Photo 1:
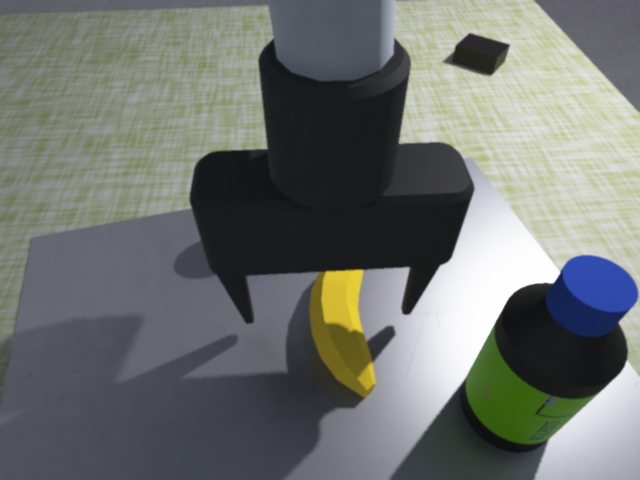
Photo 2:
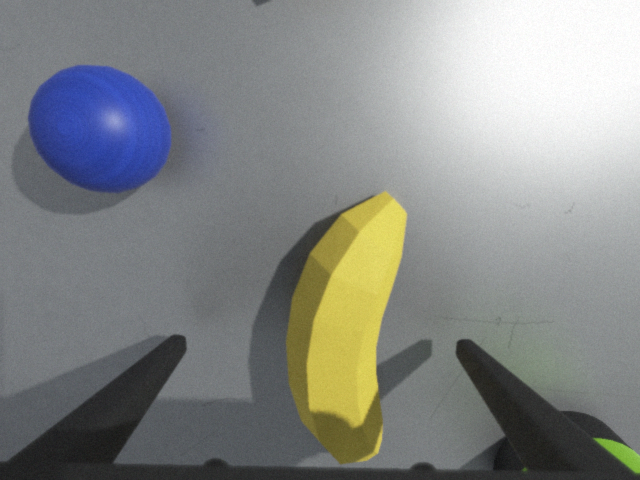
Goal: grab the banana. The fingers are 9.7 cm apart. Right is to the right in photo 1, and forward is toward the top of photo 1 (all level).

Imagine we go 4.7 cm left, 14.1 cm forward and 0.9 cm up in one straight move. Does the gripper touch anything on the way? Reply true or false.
true
